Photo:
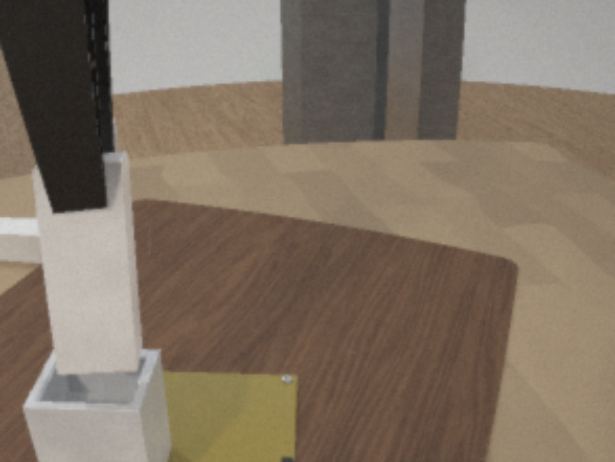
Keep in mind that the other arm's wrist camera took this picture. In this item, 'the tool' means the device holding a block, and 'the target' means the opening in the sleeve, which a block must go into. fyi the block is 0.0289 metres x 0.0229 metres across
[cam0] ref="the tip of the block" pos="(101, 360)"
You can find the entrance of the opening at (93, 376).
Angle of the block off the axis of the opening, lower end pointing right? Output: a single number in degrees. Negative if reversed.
-4
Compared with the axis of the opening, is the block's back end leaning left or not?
no
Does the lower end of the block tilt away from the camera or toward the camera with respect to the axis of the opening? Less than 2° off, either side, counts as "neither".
toward
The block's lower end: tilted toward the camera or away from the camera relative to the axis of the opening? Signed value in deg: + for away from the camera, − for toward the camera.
-9
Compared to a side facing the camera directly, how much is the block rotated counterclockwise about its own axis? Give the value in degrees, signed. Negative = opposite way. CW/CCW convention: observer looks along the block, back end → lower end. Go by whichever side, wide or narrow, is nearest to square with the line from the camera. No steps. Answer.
-10
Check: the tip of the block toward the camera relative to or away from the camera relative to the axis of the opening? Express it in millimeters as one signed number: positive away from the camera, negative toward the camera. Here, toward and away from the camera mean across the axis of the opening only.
-10
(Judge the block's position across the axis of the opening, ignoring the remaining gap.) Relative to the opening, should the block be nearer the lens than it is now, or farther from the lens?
Farther
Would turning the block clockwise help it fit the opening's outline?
Yes.
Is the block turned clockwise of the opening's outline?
No.
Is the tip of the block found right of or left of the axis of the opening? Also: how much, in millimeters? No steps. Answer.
right, 4 mm
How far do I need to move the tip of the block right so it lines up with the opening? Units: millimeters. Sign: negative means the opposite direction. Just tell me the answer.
-4
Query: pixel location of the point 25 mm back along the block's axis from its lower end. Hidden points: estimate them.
(94, 297)
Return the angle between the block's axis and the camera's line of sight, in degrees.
66°
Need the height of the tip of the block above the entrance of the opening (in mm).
13 mm
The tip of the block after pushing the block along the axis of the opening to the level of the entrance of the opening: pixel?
(106, 389)
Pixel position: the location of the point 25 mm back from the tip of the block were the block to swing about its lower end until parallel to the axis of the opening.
(91, 302)
